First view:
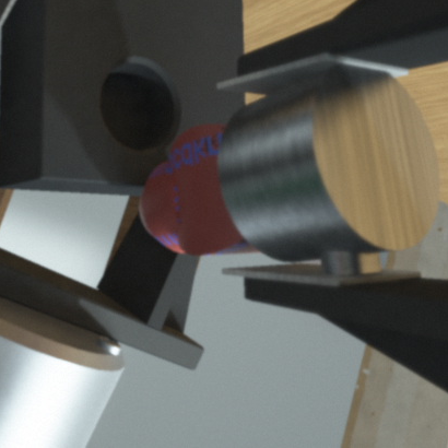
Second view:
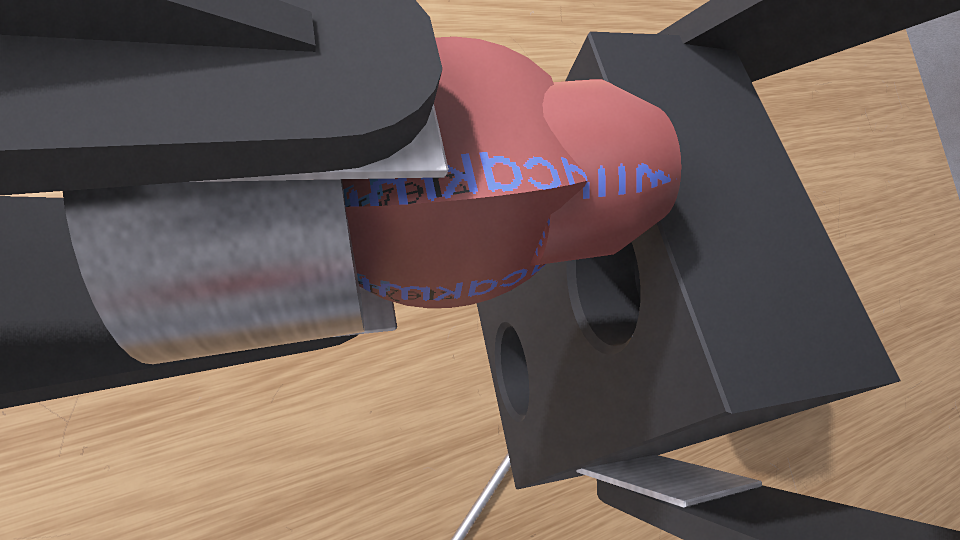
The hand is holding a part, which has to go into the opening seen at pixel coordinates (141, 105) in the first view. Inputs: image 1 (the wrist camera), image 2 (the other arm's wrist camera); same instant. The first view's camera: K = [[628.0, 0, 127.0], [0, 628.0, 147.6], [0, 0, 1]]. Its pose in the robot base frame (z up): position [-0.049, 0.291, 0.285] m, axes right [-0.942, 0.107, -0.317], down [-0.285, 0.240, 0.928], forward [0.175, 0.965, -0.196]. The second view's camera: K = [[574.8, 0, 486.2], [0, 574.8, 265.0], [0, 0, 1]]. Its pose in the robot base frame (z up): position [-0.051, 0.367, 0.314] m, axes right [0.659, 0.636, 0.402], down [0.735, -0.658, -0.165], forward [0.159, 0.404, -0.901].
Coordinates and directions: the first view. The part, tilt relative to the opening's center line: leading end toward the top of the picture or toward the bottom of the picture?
Down

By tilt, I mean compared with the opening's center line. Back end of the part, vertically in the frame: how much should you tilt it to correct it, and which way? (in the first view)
6°, down

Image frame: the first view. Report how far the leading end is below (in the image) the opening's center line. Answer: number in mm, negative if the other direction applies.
20.2

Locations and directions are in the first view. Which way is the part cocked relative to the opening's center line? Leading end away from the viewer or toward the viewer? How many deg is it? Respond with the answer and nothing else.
Toward, 1 deg

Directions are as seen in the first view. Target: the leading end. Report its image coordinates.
(164, 210)

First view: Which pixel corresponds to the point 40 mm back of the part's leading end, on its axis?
(337, 163)

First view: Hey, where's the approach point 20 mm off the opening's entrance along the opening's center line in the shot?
(209, 82)

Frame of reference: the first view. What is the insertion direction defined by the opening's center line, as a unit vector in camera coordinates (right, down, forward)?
[-0.54, 0.13, 0.83]

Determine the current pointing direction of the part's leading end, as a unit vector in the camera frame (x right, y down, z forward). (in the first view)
[-0.53, 0.24, 0.81]

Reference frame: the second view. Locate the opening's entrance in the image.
(599, 280)

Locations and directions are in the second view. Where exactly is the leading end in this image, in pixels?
(650, 164)

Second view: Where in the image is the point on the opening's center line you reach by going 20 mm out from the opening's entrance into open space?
(447, 295)

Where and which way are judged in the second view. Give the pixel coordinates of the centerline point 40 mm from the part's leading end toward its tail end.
(224, 209)

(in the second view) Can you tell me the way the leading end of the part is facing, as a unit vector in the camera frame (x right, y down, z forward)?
[0.97, -0.13, 0.20]

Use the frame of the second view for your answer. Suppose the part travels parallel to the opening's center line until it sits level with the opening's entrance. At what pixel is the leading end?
(667, 163)

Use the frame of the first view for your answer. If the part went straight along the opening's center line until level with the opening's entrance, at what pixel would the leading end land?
(158, 210)
